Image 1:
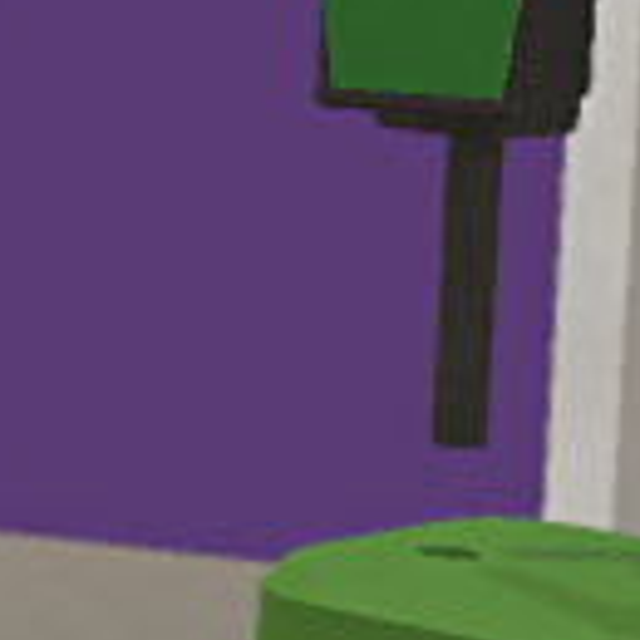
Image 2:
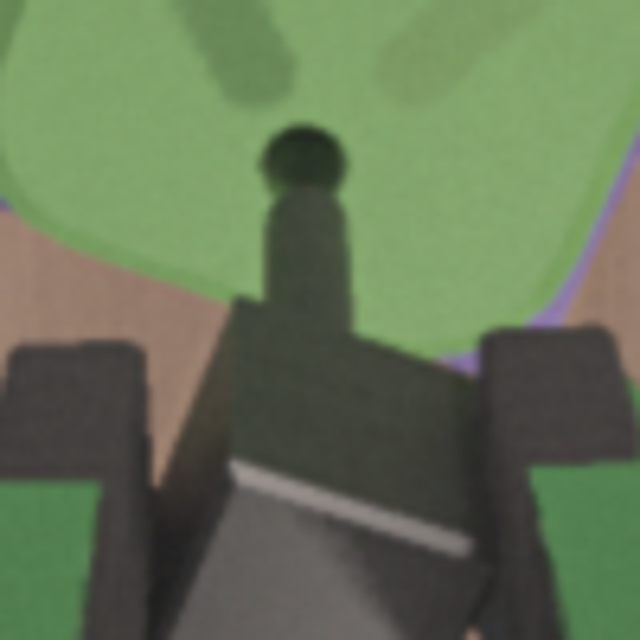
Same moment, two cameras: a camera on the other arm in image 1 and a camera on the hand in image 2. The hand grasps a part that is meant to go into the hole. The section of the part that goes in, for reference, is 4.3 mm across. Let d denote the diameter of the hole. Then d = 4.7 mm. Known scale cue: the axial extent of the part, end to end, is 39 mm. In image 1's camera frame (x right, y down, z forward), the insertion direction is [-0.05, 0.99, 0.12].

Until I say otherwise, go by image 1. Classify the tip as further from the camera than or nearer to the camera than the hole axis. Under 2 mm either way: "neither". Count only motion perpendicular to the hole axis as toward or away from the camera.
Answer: neither
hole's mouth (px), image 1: (453, 552)
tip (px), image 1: (458, 443)
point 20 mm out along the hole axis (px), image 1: (468, 287)
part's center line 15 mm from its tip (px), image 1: (469, 244)
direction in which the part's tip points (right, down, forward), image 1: [-0.05, 0.99, 0.12]
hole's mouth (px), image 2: (303, 166)
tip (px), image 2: (306, 225)
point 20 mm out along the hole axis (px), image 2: (308, 321)
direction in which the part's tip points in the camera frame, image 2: [0.00, -0.37, 0.93]
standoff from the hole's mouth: 8.2 mm
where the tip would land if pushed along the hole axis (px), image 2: (304, 167)
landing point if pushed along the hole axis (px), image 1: (452, 552)
